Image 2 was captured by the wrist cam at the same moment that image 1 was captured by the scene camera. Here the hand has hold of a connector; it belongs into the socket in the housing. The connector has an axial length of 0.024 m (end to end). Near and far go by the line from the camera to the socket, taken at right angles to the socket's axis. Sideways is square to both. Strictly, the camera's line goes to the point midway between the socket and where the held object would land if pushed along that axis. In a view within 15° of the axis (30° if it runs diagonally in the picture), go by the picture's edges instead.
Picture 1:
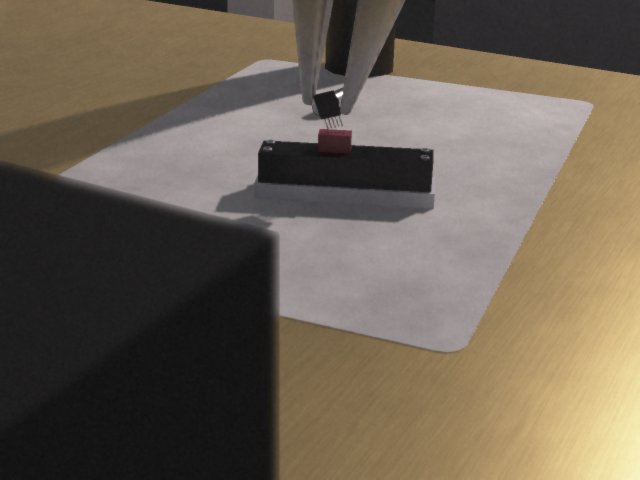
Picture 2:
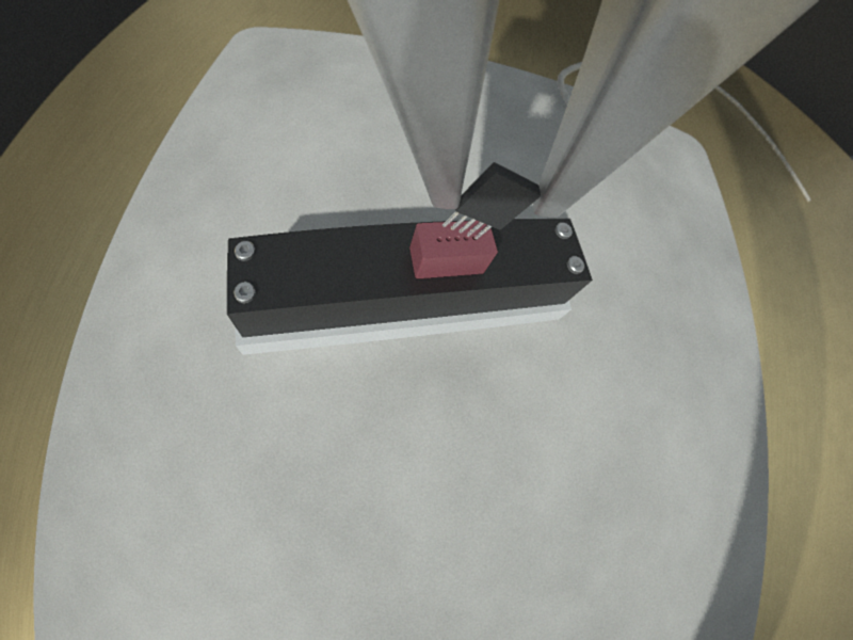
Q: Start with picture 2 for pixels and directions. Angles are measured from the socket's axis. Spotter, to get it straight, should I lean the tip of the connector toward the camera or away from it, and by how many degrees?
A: Away from the camera, 12°

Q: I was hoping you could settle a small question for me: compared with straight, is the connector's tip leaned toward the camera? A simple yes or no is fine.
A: Yes

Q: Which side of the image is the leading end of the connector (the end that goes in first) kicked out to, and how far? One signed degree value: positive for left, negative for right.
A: 16°

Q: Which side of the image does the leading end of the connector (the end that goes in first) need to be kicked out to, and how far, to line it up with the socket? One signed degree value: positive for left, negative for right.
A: -16°

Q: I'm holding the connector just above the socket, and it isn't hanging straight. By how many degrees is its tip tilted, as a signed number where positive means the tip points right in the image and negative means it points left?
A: -16°

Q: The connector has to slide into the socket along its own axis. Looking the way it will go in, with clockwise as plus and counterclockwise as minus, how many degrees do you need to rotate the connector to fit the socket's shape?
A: -12°
